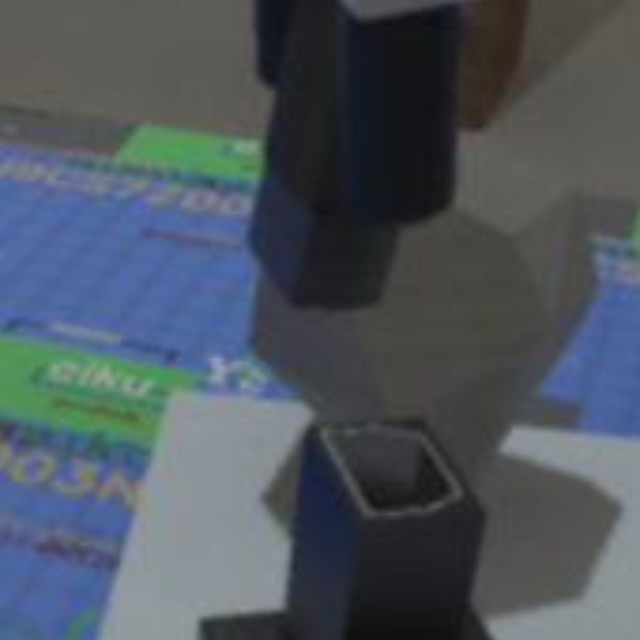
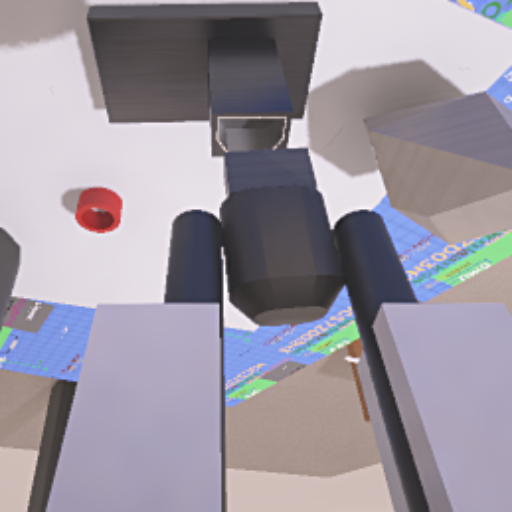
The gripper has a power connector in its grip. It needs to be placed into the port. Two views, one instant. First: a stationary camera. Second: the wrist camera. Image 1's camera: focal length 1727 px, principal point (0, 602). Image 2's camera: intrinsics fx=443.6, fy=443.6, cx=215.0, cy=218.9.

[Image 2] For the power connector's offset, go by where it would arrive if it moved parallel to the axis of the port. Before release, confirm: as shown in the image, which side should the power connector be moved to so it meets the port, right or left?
Left

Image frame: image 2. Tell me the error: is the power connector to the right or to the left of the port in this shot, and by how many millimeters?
To the right, 2 millimeters

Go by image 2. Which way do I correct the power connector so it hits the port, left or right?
left

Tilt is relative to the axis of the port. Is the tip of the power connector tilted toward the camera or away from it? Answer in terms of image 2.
toward

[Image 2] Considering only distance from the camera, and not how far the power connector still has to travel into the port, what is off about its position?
It is too close to the camera

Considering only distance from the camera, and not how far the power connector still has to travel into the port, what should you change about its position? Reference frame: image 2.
Move it farther from the camera

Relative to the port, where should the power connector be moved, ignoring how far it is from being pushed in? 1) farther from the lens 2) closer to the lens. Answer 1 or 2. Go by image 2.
1
